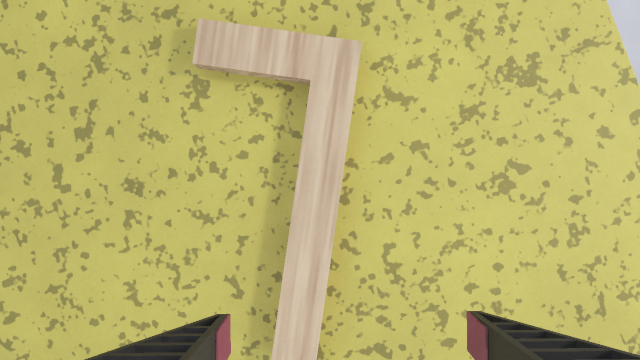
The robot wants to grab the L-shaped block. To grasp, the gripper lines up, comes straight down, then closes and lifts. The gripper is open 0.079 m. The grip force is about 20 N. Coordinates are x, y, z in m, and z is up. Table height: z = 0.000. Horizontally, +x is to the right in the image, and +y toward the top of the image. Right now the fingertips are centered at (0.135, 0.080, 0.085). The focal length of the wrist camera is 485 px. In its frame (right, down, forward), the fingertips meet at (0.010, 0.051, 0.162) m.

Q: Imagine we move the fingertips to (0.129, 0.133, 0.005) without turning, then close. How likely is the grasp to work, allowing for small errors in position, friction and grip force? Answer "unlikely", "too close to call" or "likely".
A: likely

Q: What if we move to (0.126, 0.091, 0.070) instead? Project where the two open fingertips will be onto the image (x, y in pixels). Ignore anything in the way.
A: (215, 289) and (432, 286)

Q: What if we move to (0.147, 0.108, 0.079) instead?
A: (268, 247) and (496, 244)

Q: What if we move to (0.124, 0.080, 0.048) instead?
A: (223, 303) and (414, 301)
